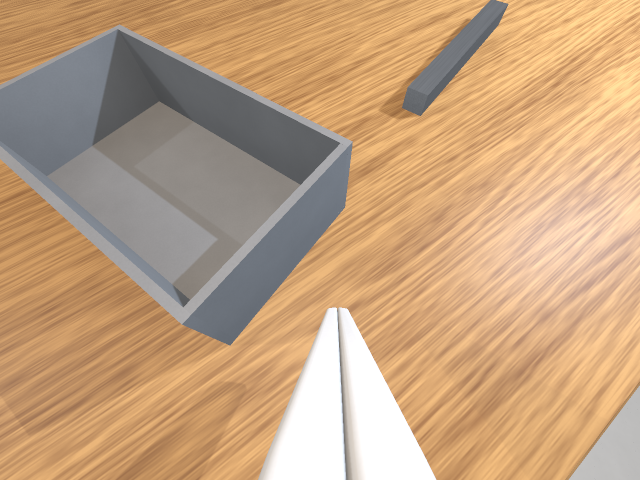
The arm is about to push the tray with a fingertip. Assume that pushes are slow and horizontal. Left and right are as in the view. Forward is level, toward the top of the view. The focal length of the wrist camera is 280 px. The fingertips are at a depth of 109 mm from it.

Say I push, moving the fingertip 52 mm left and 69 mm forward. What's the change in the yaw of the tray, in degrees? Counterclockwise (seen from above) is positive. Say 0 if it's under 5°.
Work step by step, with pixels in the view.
The push goes from [337, 314] to [230, 177].
In the view, it goes mostly up.
The center of mass is at [173, 173]. Projected to the push's height, it's at [158, 152].
The push's line passes right of the center of mass.
Pushing up, right of the center of mass, turns it counterclockwise.
Answer: 7
